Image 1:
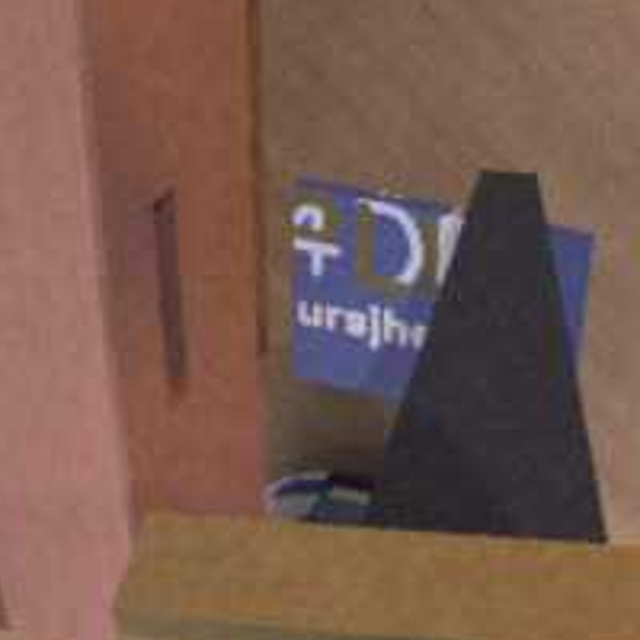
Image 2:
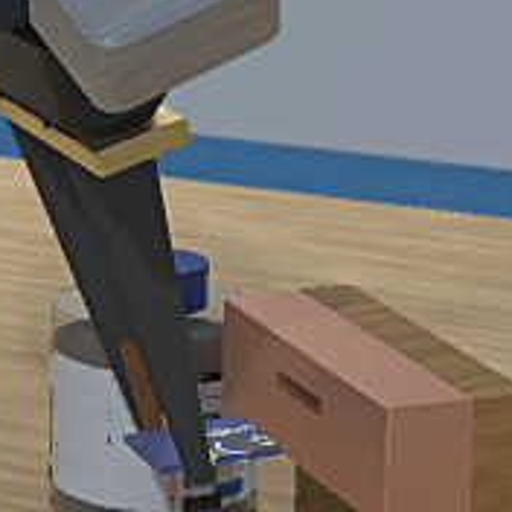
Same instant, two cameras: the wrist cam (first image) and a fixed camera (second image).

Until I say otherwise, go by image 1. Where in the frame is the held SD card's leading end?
(294, 279)
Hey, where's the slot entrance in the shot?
(171, 304)
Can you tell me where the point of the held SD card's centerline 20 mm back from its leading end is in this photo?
(470, 316)
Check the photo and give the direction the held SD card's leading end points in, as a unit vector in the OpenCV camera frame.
[-0.96, -0.21, 0.20]
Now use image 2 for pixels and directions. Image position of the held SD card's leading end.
(261, 434)
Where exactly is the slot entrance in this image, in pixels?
(298, 392)
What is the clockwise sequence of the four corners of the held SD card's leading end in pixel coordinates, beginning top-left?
(242, 415), (281, 446), (281, 454), (242, 423)
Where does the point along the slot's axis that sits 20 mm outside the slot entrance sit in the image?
(223, 399)
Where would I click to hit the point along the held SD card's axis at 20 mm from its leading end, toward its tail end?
(186, 447)
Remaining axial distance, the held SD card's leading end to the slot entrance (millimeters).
9.8 mm
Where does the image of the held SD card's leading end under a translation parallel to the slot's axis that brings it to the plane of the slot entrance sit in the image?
(298, 431)
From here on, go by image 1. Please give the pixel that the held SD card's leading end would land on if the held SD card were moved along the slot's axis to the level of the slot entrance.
(216, 261)
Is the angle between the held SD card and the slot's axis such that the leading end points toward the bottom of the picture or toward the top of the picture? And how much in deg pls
Down, 2°
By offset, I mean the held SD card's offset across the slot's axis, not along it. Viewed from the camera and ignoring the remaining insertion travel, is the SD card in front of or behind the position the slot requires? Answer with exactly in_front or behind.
behind
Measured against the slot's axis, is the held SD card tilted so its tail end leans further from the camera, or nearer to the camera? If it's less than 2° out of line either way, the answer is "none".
Further
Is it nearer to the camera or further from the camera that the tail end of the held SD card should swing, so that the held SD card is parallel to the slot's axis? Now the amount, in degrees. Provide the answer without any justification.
Nearer, 4°
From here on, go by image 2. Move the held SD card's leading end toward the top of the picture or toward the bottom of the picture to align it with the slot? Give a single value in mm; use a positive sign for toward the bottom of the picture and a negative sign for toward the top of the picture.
-9.2
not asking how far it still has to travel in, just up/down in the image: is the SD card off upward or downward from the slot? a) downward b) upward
a
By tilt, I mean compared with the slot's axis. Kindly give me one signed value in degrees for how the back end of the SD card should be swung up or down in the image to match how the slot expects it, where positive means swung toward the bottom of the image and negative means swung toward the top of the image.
-4°
